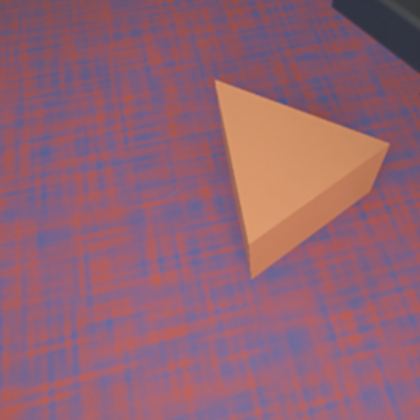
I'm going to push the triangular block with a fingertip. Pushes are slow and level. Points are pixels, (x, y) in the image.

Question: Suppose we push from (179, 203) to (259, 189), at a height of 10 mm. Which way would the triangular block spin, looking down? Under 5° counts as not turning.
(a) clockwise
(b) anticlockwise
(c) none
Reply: c
